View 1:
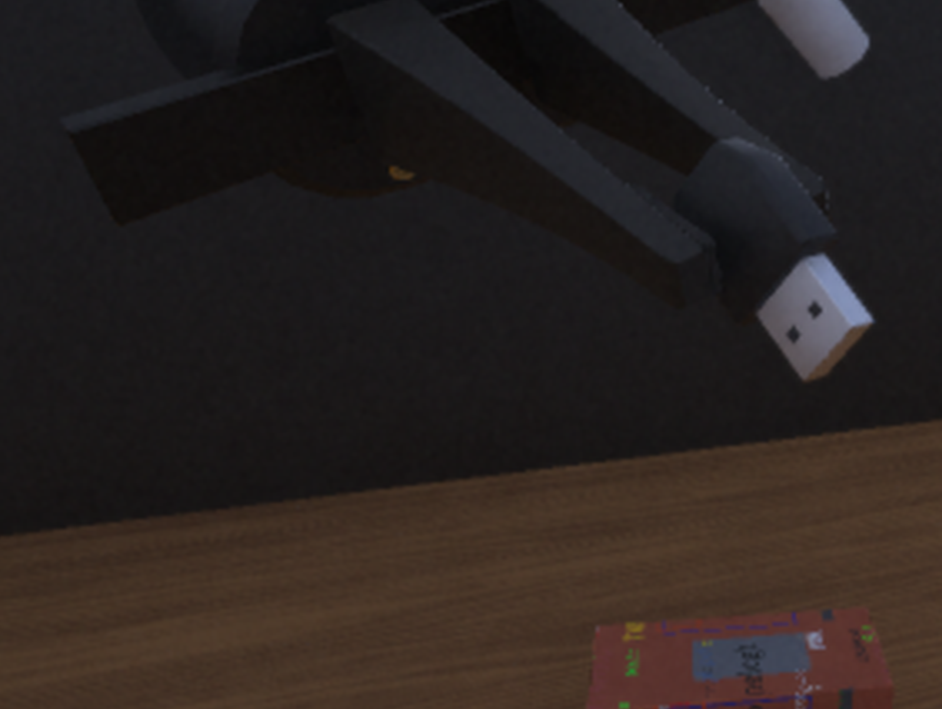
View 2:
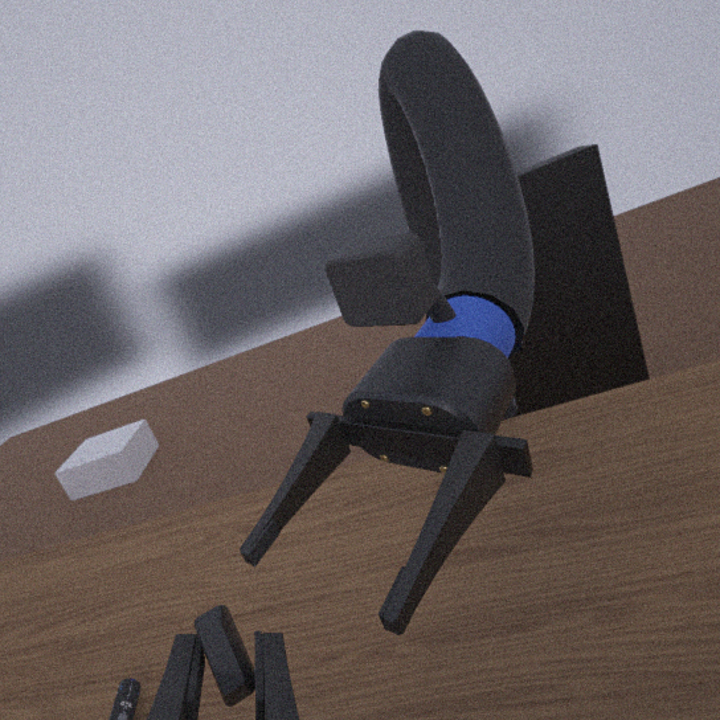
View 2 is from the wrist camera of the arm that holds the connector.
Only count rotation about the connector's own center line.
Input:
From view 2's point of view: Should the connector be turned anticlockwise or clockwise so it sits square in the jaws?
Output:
Clockwise
